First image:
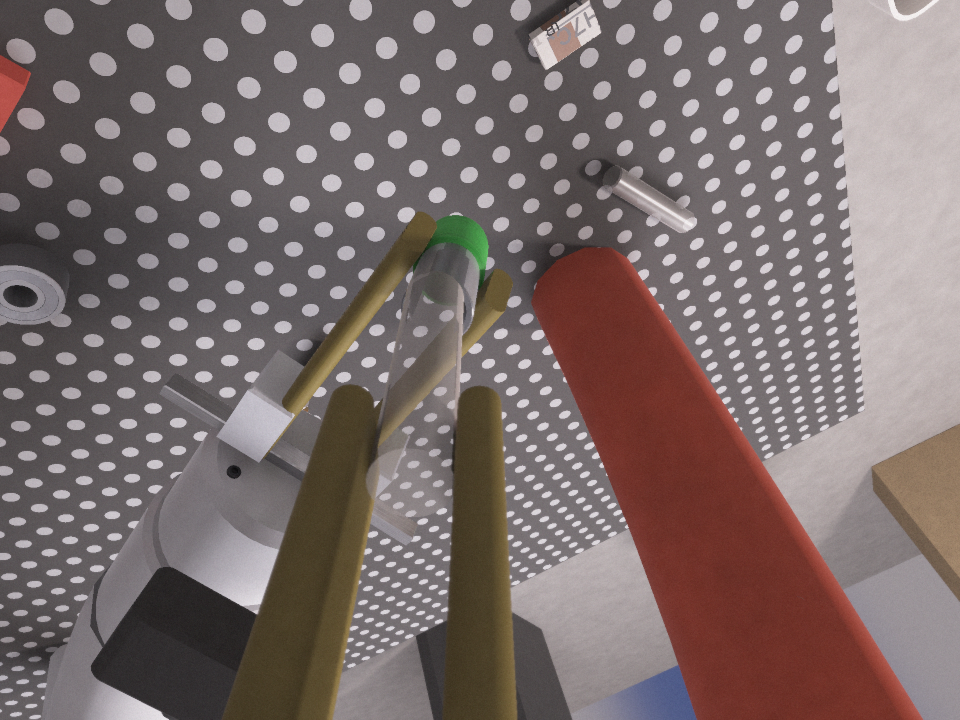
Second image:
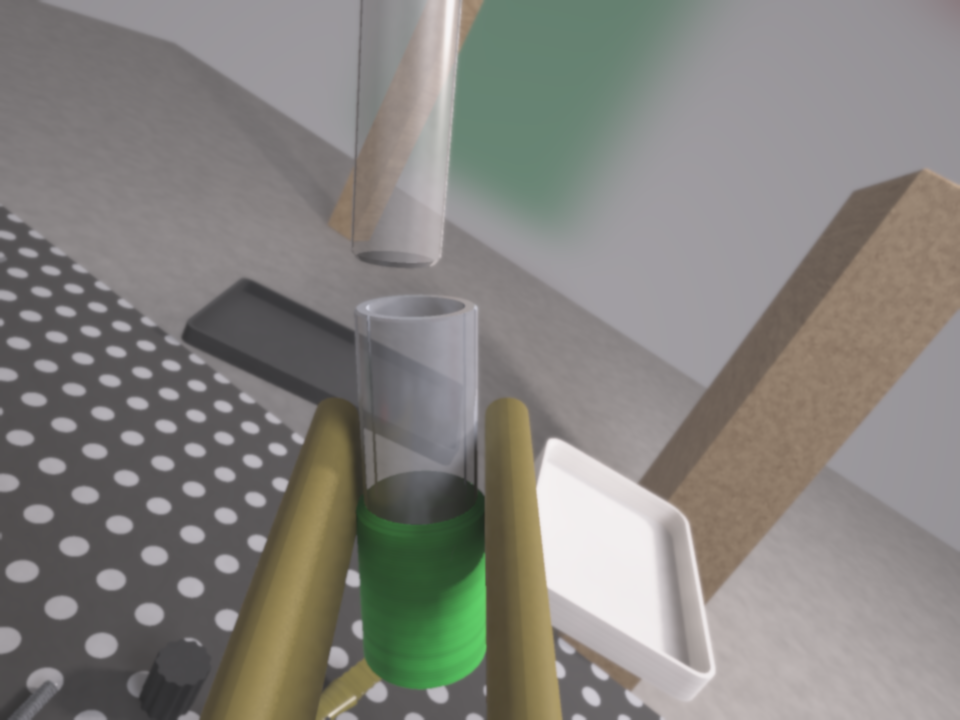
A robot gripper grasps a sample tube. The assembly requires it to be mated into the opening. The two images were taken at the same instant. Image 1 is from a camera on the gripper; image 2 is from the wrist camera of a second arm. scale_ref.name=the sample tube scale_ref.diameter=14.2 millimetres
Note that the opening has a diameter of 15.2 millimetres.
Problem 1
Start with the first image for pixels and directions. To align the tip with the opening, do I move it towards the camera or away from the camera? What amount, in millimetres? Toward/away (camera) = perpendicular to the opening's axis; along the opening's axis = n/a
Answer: Away, 6 mm
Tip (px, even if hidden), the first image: [435, 296]

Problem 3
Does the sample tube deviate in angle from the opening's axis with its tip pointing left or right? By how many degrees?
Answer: Left, 4°
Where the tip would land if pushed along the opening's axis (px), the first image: [437, 287]
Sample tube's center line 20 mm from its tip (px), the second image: [403, 126]
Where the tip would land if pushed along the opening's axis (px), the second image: [397, 299]
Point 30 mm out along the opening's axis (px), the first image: [422, 359]
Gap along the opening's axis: 6 mm
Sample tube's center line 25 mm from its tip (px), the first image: [428, 345]
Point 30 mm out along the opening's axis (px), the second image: [410, 98]
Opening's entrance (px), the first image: [437, 311]
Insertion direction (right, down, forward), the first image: [0.05, -0.42, 0.91]

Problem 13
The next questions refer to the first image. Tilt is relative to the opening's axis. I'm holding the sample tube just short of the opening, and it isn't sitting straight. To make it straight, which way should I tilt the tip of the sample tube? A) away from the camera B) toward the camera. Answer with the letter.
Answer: A

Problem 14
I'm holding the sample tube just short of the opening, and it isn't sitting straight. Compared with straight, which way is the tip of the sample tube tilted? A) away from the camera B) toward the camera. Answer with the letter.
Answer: B
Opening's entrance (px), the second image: [416, 306]
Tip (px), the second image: [395, 259]

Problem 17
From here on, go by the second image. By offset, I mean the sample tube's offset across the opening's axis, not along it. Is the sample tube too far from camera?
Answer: Yes

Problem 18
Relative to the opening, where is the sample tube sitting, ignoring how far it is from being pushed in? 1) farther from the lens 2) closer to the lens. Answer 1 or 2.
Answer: 1
